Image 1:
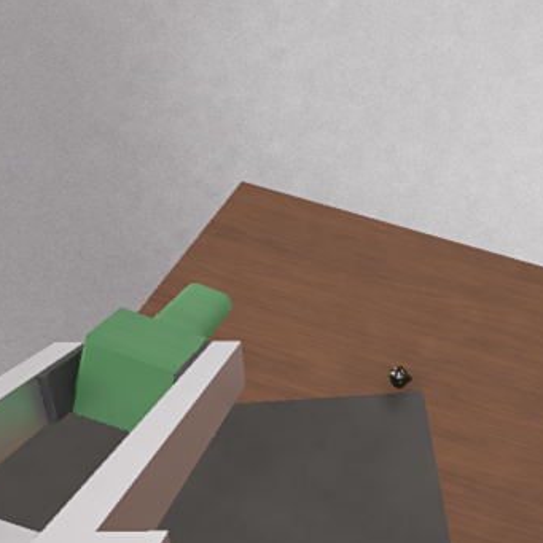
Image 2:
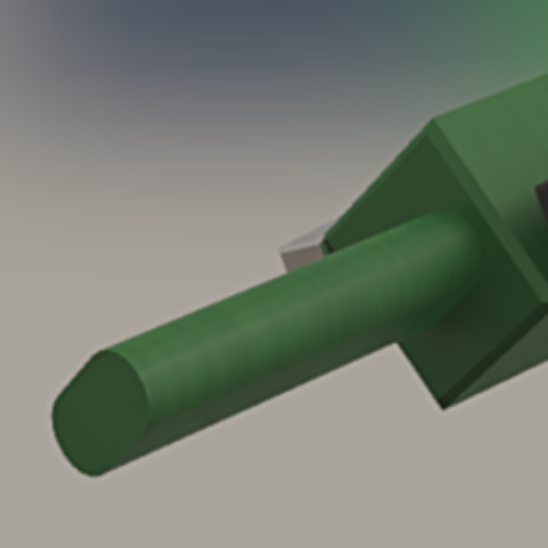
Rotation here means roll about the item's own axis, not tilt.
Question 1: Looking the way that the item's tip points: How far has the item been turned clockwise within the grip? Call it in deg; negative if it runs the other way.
23

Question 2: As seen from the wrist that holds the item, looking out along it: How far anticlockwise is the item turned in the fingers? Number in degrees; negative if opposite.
-23

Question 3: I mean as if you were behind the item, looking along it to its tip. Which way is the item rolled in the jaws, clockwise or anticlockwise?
Clockwise
